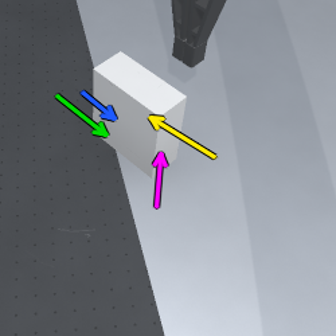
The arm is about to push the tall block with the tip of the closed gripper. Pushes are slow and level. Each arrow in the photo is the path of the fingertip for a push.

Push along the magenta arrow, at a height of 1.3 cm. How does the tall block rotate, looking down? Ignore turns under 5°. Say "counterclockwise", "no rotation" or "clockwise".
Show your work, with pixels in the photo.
The push goes from (156, 206) to (161, 154).
In the photo, it goes mostly up.
The center of mass is at (136, 115). Projected to the push's height, it's at (134, 132).
The push's line passes right of the center of mass.
Pushing up, right of the center of mass, turns it counterclockwise.
Answer: counterclockwise
